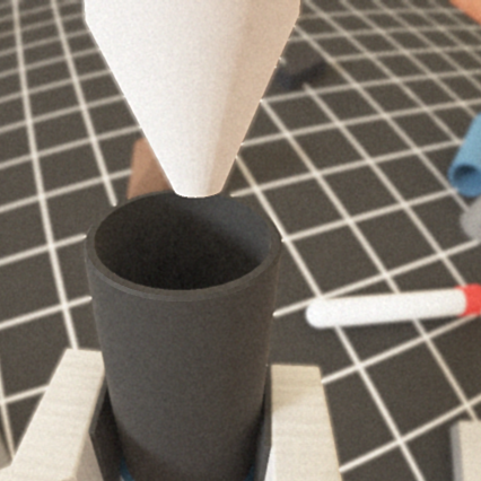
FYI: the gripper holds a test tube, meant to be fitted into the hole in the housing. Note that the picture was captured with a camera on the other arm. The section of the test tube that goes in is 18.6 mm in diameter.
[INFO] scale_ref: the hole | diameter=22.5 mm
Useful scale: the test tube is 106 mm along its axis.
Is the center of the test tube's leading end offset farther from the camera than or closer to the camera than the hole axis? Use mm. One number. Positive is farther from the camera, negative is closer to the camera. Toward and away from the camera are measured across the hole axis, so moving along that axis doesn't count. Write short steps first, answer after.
Tip at (198, 188), hole at (182, 233)
Gap along the axis ≈ 11.6 mm
Pushed straight in, it lands at (198, 282)
Its miss has a component of 48.2 px closer to the camera
Scale that way ≈ 4.92 px/mm
Offset = 48.2 / 4.92 = 9.8 mm
Answer: -9.8

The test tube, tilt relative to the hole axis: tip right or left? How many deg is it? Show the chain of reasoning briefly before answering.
Tip at (198, 188)
10 mm back along its center line: (194, 86)
If it were straight, that would be at (199, 89)
The difference has a component of 4.8 px left
At about 11.22 px/mm, that's 4.8 / 11.22 = 0.4 mm
Its tail end leans asin(0.4 / 10) = 2° that way, so its tip points right
Answer: 2 deg right

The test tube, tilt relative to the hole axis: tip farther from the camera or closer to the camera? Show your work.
Tip at (198, 188)
10 mm back along its center line: (194, 86)
If it were straight, that would be at (199, 89)
The difference has a component of 3.9 px farther from the camera
At about 3.06 px/mm, that's 3.9 / 3.06 = 1.3 mm
Its tail end leans asin(1.3 / 10) = 7° that way, so its tip points closer to the camera
Answer: Closer
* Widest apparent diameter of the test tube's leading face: 48 px
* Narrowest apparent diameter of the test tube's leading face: 17 px
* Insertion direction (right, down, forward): [-0.04, 0.79, 0.61]
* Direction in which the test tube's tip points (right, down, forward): [0.01, 0.86, 0.51]
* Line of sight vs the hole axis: 57 deg
